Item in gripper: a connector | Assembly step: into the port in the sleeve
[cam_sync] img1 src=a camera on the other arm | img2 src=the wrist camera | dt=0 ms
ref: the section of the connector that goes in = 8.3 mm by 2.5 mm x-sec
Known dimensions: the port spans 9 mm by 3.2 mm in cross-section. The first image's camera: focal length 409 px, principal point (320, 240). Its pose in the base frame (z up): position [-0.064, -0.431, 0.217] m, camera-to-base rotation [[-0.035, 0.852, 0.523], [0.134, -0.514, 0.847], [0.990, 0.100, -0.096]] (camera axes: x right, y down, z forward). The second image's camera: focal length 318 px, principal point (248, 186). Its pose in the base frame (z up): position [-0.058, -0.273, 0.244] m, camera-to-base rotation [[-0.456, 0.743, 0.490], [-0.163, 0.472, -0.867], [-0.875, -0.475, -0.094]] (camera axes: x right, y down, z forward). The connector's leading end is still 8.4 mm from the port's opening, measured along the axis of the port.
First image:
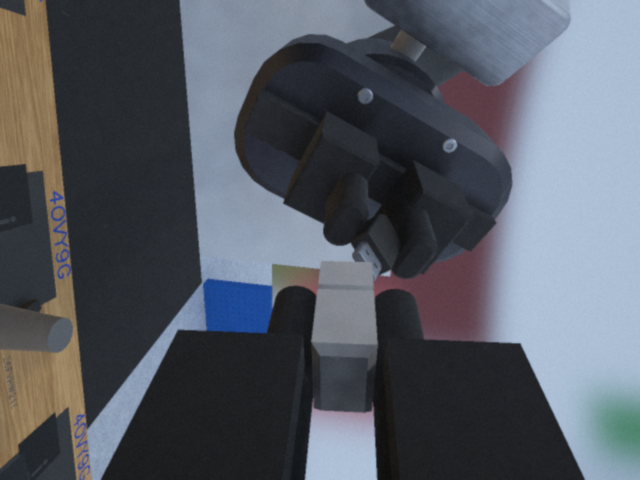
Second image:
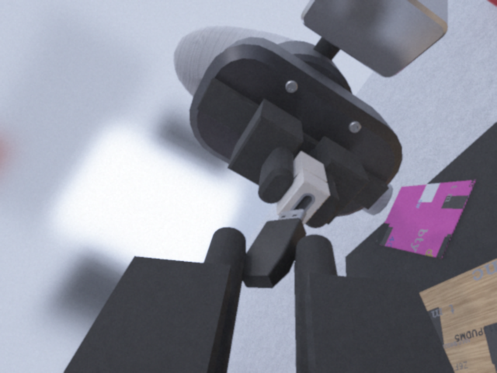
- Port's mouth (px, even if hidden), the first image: (345, 291)
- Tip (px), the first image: (363, 266)
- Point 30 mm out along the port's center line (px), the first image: (347, 222)
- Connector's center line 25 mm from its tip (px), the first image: (384, 232)
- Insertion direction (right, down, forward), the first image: [-0.07, 0.52, -0.85]
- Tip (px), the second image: (293, 213)
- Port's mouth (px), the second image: (302, 205)
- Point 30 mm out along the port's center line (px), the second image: (307, 273)
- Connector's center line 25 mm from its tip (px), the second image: (262, 270)
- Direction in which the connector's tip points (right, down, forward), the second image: [0.41, -0.49, 0.77]
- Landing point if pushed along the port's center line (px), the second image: (293, 198)
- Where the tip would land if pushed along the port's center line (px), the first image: (364, 290)
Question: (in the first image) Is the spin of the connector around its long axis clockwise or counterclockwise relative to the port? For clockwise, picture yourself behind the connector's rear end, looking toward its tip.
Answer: Clockwise
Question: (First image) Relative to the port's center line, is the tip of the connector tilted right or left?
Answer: Left
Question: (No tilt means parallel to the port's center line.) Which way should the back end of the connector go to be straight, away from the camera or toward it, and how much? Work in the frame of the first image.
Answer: Toward the camera, 11 degrees.
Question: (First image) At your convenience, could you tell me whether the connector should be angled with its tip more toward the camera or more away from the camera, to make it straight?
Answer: Away
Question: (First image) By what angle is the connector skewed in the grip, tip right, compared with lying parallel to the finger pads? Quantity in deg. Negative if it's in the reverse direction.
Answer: -18
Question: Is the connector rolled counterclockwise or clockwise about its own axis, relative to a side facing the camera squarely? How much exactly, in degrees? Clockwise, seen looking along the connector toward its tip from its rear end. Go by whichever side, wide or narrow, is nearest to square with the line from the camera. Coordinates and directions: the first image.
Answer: Counterclockwise, 30 degrees
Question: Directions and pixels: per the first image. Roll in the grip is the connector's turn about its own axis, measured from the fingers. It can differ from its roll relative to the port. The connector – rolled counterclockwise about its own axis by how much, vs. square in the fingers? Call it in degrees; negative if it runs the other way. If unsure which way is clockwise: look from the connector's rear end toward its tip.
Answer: 25
